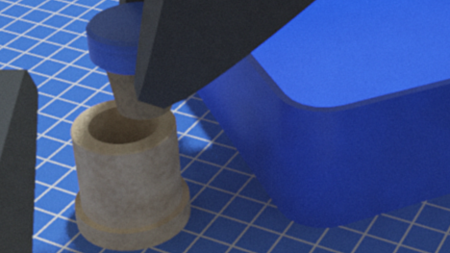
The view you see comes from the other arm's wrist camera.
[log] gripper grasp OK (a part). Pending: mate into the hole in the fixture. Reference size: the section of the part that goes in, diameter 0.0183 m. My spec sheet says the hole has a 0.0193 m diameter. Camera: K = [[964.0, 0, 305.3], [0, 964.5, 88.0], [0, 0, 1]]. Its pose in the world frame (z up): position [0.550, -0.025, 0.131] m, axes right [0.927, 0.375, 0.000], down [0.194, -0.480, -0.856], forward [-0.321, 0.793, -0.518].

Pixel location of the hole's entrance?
(123, 124)
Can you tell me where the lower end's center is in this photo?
(145, 105)
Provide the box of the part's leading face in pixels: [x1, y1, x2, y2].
[117, 92, 172, 119]
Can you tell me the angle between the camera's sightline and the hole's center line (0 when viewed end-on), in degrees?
57.3°
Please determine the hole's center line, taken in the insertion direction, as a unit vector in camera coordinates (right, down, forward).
[0.00, 0.86, 0.52]
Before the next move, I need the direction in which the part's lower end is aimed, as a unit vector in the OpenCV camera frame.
[0.01, 0.87, 0.49]
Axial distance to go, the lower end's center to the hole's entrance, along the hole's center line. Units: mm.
8.0 mm
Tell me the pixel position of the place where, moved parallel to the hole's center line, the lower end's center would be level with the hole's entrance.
(147, 130)
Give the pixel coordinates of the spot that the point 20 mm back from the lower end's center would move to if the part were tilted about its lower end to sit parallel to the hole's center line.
(138, 39)
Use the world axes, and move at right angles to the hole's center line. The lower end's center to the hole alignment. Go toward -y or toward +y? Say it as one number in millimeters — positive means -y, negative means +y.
-0.3
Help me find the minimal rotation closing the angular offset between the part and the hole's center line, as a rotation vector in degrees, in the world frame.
[2, 1, 0]
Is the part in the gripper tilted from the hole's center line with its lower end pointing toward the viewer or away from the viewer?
toward
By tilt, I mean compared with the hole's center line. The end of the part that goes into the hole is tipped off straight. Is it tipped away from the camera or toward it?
toward
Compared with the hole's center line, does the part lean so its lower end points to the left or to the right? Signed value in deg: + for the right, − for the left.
0.0
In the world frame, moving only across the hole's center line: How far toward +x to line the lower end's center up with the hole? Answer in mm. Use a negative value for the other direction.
-7.7
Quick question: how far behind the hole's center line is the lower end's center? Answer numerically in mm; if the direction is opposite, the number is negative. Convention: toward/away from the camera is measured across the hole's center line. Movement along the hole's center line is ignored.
-4.5
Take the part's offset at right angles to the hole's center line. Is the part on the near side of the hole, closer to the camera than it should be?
Yes
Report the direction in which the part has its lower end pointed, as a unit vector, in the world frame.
[0.02, -0.03, -1.00]
